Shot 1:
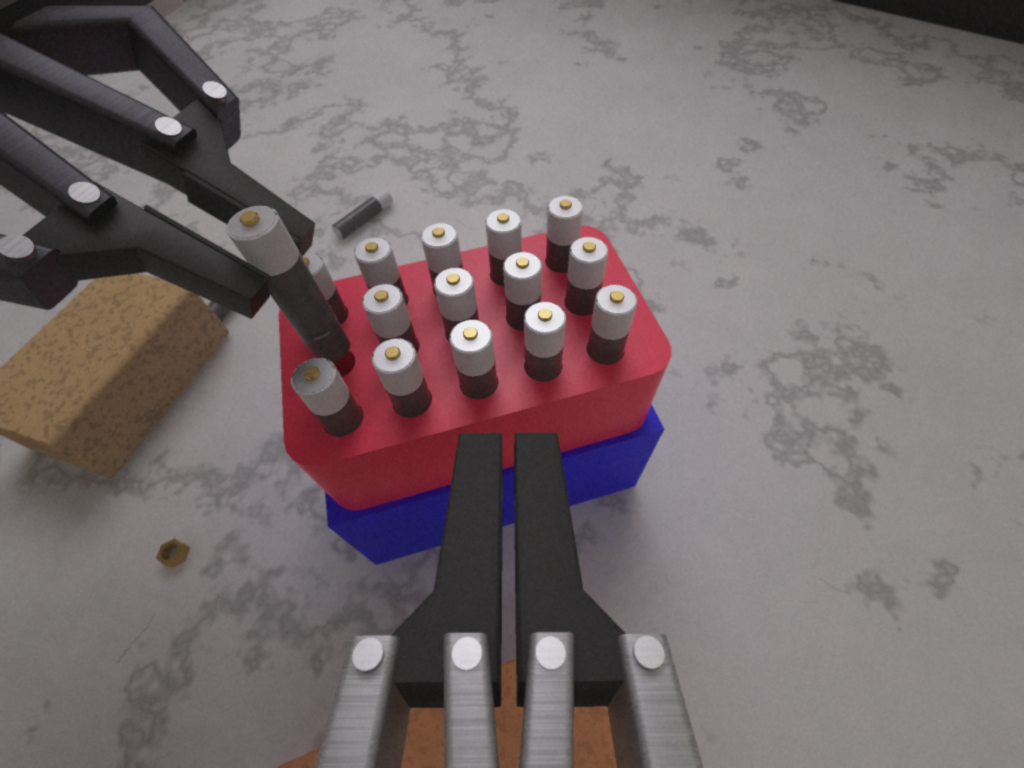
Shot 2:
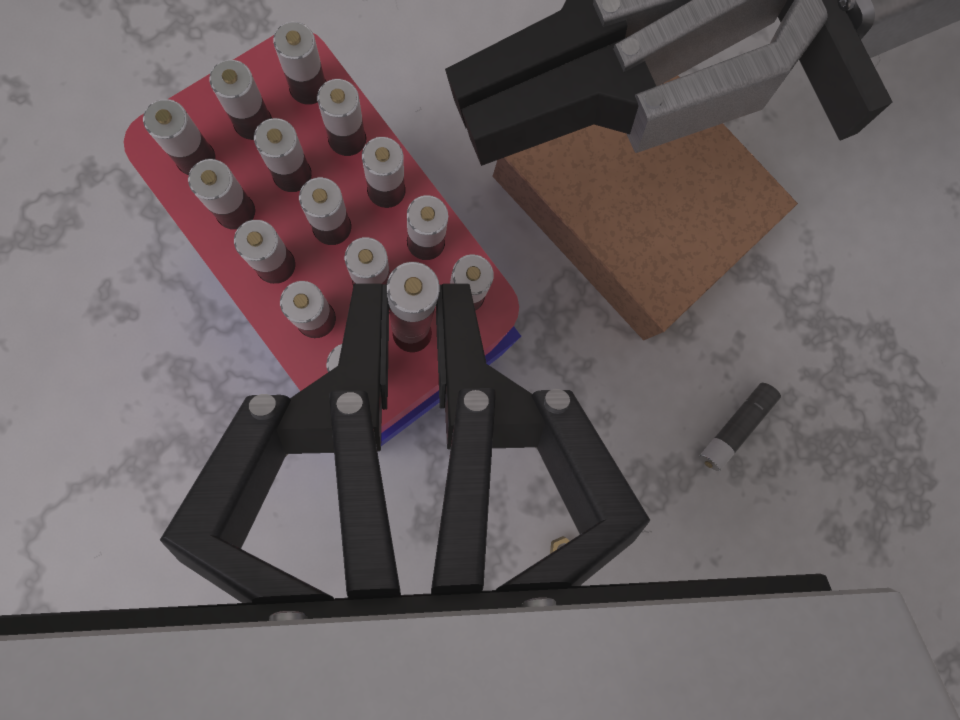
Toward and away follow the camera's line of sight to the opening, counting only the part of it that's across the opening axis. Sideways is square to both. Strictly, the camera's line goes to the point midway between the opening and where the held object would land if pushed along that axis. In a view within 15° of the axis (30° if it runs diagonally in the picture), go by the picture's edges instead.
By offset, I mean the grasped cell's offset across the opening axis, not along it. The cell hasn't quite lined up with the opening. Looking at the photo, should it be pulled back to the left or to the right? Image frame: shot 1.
It should be pulled back to the left.
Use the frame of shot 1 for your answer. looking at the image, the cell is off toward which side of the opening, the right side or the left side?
the right side
